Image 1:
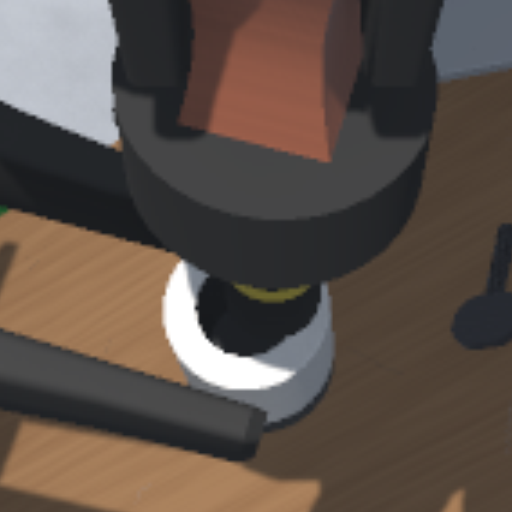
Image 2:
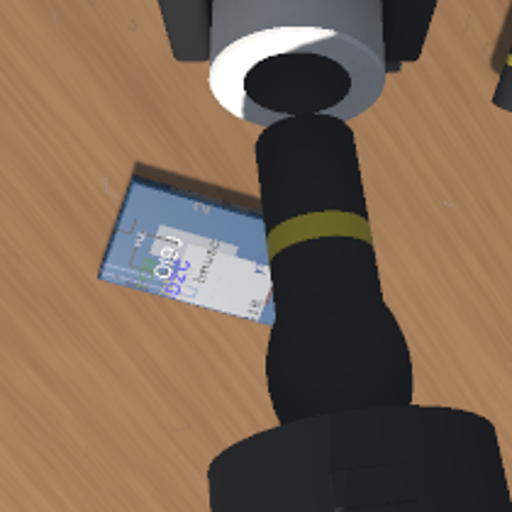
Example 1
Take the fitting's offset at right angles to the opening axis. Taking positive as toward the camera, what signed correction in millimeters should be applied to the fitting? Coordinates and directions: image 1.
-1 mm

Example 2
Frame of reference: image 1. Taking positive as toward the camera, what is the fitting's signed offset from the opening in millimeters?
+1 mm

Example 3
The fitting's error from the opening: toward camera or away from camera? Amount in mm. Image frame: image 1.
Toward camera, 1 mm.

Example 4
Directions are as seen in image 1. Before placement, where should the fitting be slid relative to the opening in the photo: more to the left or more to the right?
It should be slid more to the left.

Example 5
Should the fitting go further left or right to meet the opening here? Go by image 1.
left

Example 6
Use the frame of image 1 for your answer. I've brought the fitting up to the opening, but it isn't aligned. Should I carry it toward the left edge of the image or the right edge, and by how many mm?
The left edge, 3 mm

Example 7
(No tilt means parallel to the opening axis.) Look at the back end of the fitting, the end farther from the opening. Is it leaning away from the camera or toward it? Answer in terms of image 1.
Away

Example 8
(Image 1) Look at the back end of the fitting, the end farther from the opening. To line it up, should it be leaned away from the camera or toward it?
Toward it

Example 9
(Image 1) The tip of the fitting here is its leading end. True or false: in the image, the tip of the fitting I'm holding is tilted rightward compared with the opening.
False

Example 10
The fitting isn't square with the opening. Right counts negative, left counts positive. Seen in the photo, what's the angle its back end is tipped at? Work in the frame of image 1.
-4.7°
